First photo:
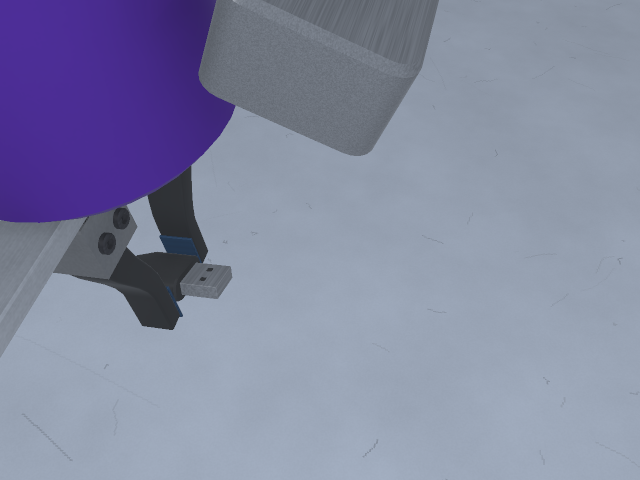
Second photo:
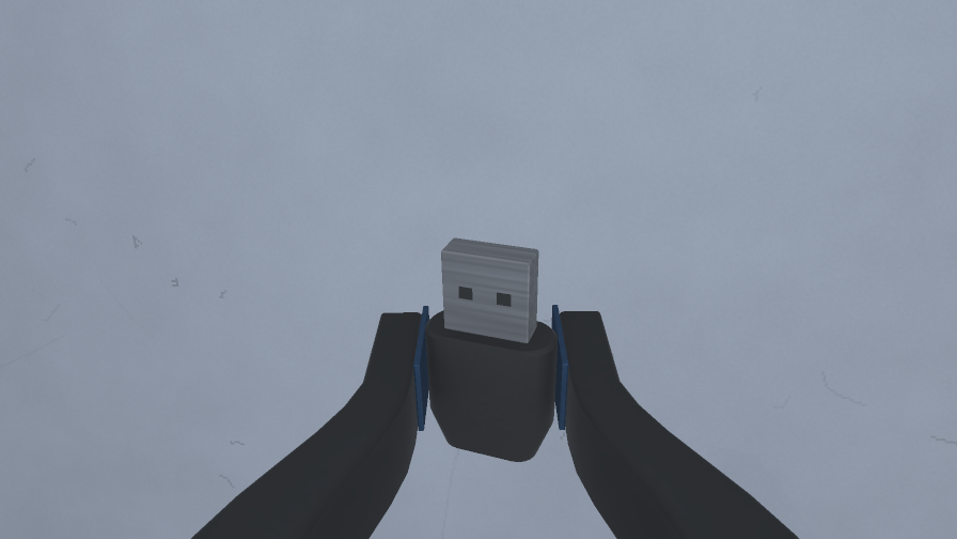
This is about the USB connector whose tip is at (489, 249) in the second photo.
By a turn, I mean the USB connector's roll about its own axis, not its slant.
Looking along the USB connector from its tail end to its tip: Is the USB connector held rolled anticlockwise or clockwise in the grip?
Anticlockwise
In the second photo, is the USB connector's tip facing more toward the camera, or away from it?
Toward
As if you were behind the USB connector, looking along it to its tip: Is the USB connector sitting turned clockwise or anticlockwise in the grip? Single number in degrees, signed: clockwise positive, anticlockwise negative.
-19
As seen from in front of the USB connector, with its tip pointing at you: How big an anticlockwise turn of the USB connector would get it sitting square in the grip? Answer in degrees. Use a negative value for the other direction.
19
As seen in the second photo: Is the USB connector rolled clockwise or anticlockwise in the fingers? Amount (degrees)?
19 deg clockwise
